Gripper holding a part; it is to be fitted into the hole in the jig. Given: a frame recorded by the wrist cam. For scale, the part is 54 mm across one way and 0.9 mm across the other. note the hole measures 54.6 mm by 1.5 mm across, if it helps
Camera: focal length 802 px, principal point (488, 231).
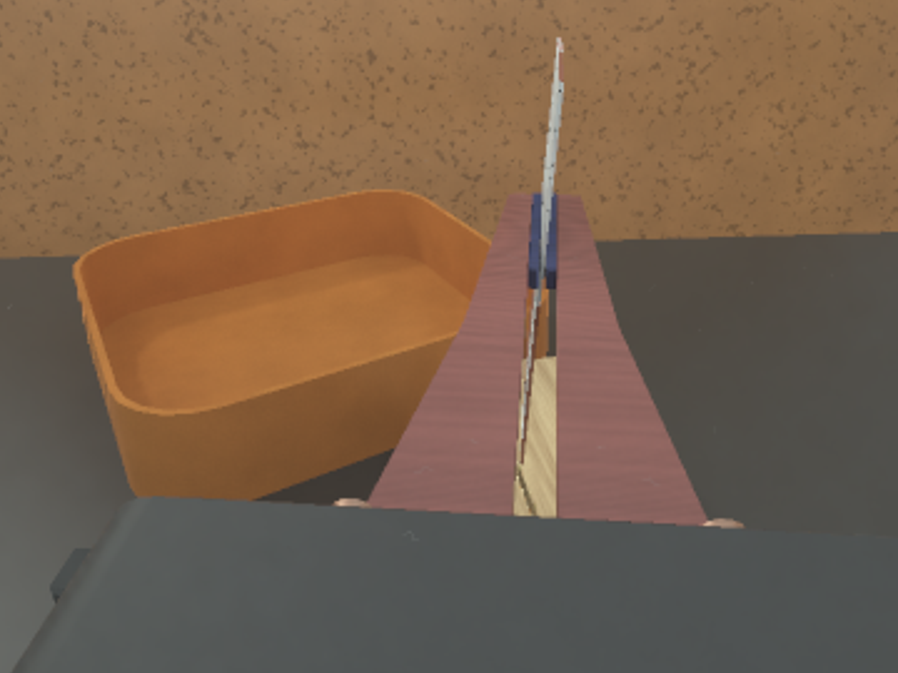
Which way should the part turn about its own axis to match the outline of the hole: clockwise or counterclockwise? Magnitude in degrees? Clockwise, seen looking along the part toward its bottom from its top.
Counterclockwise, 17°

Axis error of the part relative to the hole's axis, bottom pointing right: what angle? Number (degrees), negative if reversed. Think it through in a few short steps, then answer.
Bottom at (525, 396)
50 mm back along its center line: (544, 212)
If it were straight, that would be at (529, 213)
The difference has a component of 14.7 px right
At about 4.37 px/mm, that's 14.7 / 4.37 = 3.4 mm
Its top leans asin(3.4 / 50) = 4° that way, so its bottom points left
Answer: -4

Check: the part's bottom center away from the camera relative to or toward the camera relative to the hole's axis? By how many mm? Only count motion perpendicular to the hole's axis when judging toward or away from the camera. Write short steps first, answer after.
Bottom at (525, 396), hole at (531, 505)
Gap along the axis ≈ 27.1 mm
Pushed straight in, it lands at (523, 481)
Its miss has a component of 23.4 px away from the camera
Scale that way ≈ 2.65 px/mm
Offset = 23.4 / 2.65 = 8.8 mm
Answer: Away, 8.8 mm

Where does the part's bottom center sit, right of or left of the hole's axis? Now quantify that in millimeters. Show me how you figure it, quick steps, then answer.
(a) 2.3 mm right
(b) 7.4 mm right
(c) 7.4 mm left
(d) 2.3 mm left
Bottom at (525, 396), hole at (531, 505)
Gap along the axis ≈ 27.1 mm
Pushed straight in, it lands at (523, 481)
Its miss has a component of 8.9 px left
Scale that way ≈ 3.83 px/mm
Offset = 8.9 / 3.83 = 2.3 mm
Answer: d
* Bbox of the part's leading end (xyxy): [519, 345, 529, 461]
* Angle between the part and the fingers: 95°
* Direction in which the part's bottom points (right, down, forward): [-0.07, 0.92, 0.38]
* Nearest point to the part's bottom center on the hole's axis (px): (534, 418)
